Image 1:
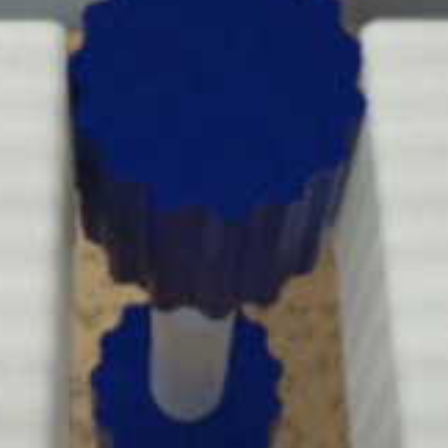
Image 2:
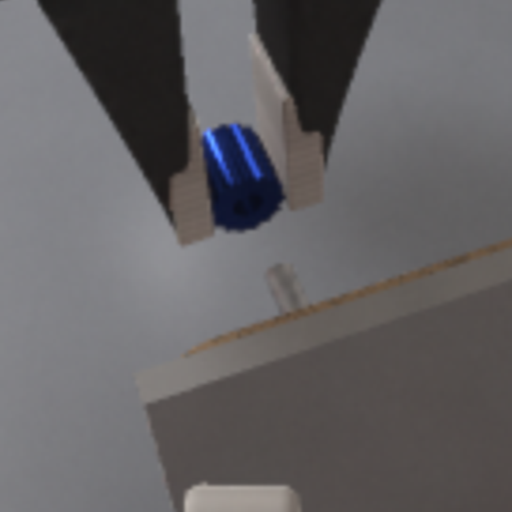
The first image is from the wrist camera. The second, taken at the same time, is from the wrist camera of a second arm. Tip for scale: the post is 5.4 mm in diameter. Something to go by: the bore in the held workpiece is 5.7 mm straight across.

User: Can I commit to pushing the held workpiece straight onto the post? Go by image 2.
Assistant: Yes. It's lined up and straight, so slide it straight on.
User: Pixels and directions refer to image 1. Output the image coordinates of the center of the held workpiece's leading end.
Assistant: (206, 187)
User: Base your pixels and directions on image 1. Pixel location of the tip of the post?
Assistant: (195, 287)
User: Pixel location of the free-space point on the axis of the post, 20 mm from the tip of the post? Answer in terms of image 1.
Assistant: (206, 161)
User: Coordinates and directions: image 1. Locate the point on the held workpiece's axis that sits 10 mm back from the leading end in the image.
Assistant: (213, 110)
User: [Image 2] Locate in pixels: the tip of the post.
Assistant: (278, 273)
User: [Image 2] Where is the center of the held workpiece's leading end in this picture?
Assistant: (248, 205)
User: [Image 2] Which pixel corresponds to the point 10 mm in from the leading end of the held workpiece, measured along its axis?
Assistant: (230, 167)
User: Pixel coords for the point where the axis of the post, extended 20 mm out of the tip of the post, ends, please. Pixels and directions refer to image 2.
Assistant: (241, 192)
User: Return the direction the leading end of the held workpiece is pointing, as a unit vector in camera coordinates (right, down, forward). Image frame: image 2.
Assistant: [0.38, 0.73, -0.56]
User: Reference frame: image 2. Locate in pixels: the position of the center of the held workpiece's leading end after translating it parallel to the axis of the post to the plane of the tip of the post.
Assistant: (279, 272)
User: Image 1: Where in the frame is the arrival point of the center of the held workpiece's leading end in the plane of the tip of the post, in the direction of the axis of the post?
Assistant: (196, 288)
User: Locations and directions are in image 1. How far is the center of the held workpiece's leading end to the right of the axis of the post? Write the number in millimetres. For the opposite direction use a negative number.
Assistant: 0.1
